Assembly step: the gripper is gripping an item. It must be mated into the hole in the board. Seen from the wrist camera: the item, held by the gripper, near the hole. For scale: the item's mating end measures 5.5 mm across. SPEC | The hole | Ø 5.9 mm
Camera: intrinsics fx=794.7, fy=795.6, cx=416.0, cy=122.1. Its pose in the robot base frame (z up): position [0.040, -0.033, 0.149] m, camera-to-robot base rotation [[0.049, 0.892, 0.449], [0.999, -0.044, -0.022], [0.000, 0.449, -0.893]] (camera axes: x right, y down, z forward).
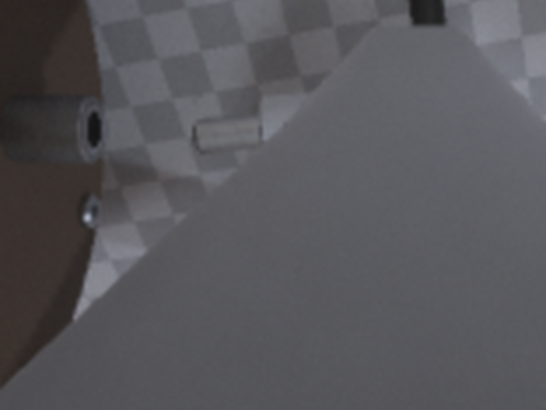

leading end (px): (195, 137)
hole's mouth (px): (94, 129)
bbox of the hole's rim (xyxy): [86, 110, 101, 148]
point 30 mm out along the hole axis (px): (285, 129)
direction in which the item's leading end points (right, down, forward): [-0.99, 0.10, -0.04]
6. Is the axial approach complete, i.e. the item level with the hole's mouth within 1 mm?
no
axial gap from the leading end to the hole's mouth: 16.6 mm
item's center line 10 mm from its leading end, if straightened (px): (260, 137)
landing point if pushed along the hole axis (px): (88, 137)
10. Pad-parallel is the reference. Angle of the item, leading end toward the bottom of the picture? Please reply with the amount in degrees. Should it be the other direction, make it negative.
4
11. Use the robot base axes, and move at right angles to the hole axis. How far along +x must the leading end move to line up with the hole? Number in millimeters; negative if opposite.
-0.1
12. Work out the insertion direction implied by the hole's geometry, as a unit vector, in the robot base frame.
[-0.05, -1.00, 0.00]
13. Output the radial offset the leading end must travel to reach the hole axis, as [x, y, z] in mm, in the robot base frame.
[-0.1, 0.0, -2.5]
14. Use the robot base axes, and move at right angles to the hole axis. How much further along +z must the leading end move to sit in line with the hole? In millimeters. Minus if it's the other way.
-2.5
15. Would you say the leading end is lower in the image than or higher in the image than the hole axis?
lower
